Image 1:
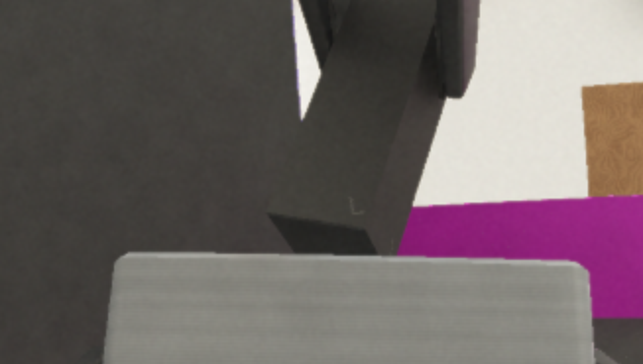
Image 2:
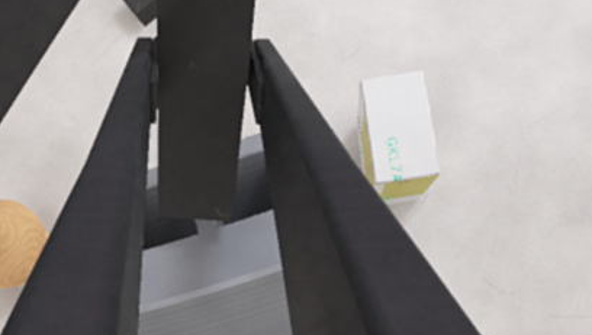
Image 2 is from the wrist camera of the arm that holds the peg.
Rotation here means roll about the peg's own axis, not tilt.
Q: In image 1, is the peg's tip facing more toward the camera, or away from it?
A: Toward
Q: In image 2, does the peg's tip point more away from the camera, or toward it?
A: Away
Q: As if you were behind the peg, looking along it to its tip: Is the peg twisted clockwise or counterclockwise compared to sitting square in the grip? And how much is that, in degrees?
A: Clockwise, 5°
